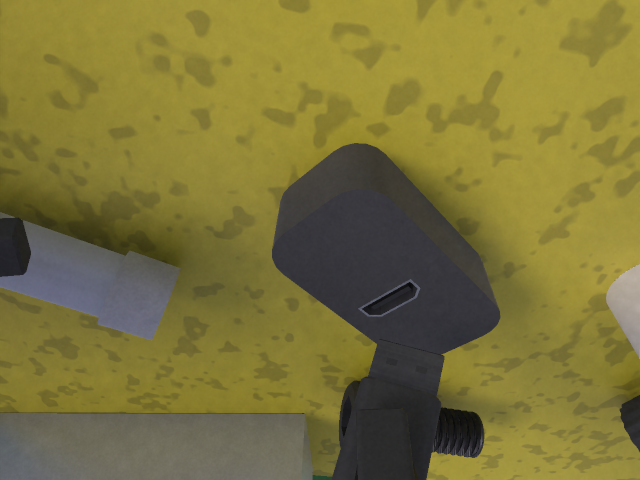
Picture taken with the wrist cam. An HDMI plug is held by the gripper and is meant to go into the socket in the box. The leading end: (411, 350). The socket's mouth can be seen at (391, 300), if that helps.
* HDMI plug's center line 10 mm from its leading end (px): (399, 396)
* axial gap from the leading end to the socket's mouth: 14.6 mm
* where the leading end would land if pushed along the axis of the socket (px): (403, 299)
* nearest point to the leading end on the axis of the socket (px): (397, 351)

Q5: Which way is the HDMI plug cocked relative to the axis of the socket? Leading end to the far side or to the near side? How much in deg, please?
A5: near side, 15 degrees

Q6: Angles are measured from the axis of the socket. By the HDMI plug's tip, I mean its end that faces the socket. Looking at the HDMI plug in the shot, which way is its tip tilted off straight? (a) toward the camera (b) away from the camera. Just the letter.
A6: a

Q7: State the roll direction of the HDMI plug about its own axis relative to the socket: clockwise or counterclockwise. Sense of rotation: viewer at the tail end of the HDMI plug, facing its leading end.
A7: clockwise

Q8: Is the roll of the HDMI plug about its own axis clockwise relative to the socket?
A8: yes

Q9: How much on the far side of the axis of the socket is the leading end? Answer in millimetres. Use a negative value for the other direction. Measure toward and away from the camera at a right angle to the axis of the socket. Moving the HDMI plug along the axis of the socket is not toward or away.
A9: 0.0

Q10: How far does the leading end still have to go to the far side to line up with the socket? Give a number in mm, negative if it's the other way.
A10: 0.0

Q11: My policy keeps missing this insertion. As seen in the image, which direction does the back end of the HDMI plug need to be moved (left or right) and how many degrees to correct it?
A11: Right, 21 degrees

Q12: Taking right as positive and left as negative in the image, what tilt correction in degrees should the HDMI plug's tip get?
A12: -21°
